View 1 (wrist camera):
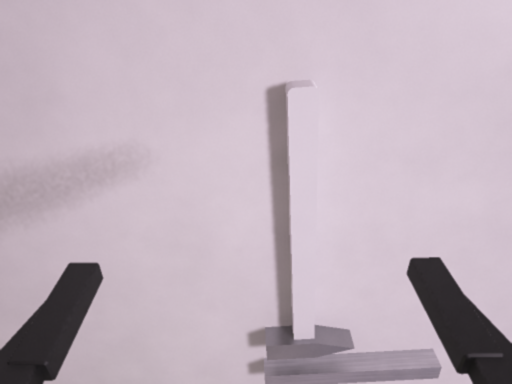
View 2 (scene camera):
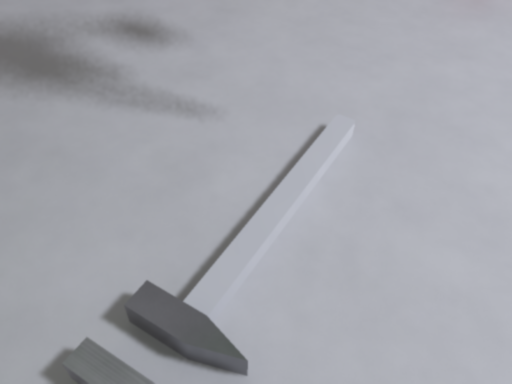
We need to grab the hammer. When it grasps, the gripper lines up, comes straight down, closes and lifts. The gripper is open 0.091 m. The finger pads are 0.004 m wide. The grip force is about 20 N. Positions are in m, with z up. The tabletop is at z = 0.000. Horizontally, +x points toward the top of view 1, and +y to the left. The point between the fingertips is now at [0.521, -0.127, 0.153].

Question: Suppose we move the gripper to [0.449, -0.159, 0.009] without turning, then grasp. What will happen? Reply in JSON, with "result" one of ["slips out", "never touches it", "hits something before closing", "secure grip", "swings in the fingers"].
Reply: {"result": "swings in the fingers"}

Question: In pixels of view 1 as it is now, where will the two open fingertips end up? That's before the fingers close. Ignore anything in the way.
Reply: [235, 205] and [359, 204]

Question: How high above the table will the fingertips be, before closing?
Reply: 0.009 m
